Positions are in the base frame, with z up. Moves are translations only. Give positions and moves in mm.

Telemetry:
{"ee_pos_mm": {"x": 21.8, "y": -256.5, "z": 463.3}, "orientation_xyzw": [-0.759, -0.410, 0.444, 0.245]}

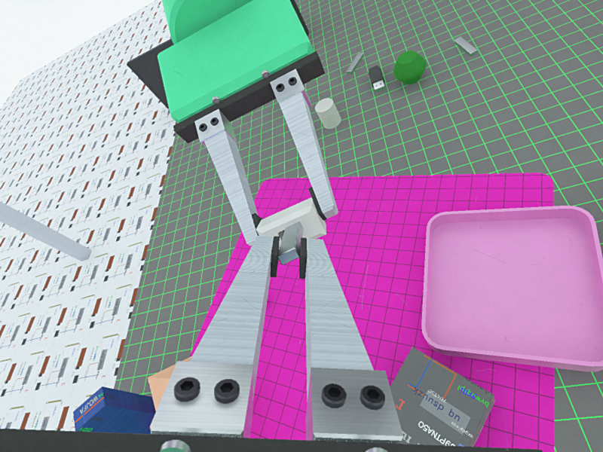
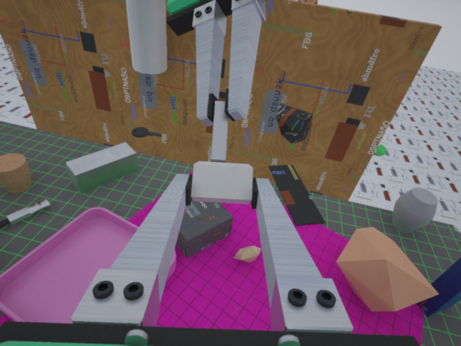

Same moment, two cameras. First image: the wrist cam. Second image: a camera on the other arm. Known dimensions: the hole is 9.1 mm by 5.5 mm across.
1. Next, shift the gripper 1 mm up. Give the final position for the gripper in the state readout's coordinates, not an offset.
{"x": 21.8, "y": -256.5, "z": 464.3}
